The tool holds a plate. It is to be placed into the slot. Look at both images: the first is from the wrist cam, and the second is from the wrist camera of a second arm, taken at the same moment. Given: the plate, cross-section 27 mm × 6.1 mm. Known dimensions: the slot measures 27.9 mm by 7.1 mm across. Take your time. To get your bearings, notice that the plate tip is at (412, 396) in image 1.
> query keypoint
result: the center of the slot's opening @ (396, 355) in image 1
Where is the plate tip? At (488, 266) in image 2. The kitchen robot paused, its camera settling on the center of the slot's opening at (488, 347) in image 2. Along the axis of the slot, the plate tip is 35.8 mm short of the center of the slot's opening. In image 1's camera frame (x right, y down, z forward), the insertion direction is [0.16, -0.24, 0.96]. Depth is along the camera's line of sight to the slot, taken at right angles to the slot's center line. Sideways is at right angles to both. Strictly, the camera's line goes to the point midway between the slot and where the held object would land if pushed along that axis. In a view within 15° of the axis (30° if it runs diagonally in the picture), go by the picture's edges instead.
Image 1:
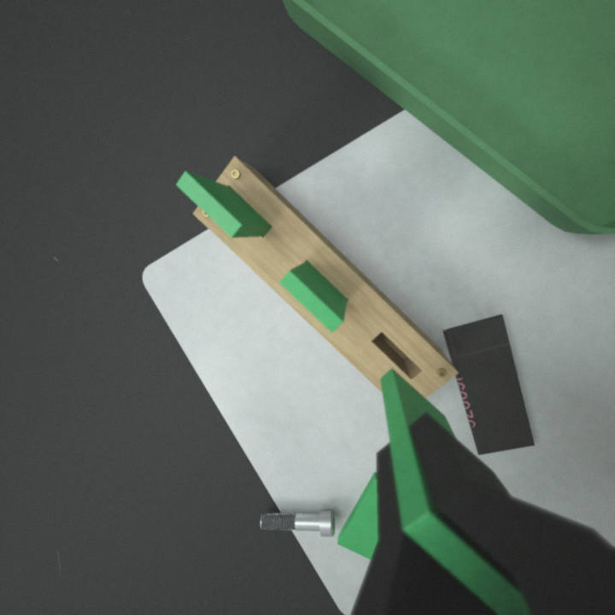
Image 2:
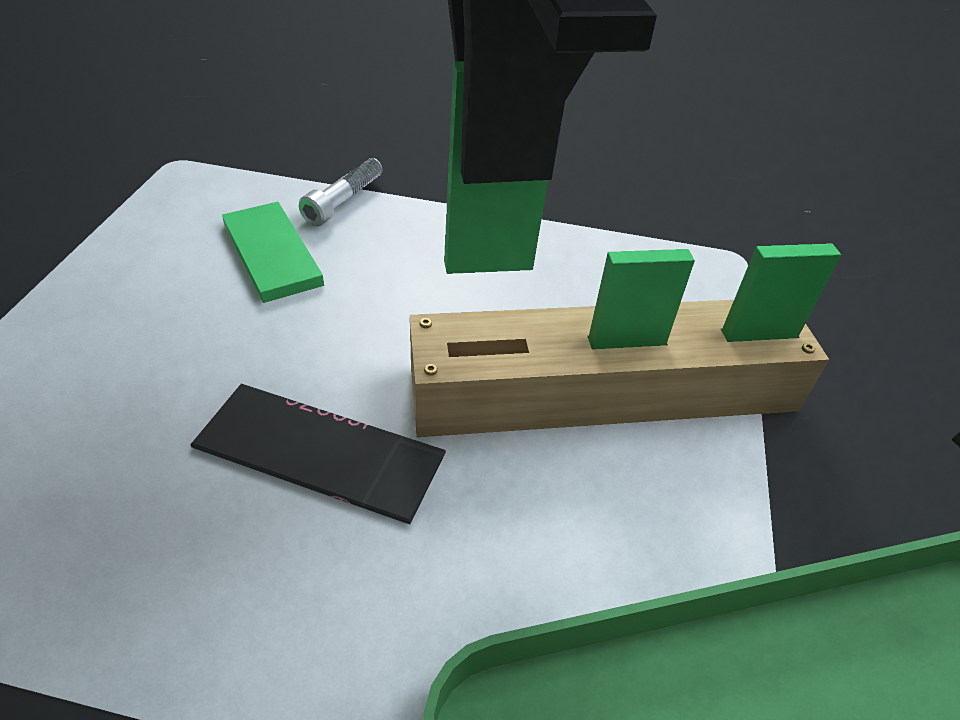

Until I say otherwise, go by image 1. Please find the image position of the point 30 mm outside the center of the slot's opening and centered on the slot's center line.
(406, 385)
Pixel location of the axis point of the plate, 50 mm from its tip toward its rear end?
(451, 512)
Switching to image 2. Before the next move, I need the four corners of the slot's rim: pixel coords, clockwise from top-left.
(446, 342), (525, 338), (529, 352), (448, 357)
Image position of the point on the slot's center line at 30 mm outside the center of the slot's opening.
(493, 280)
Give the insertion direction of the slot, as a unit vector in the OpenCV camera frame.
[-0.05, 0.70, 0.71]
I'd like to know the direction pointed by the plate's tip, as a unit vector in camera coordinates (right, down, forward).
[-0.08, 0.69, 0.72]
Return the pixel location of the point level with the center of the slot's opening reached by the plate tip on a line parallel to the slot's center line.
(482, 348)
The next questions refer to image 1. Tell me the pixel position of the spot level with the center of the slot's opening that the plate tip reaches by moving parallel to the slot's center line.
(399, 358)
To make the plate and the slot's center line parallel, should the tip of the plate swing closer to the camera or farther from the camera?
closer
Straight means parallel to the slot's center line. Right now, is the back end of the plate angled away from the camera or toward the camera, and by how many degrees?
Toward the camera, 2 degrees
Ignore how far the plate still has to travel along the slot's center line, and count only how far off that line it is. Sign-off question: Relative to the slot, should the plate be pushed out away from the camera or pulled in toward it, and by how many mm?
In toward the camera, 1.8 mm
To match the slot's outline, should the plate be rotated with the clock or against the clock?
with
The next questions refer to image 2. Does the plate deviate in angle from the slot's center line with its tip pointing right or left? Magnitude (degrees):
left, 1 degree
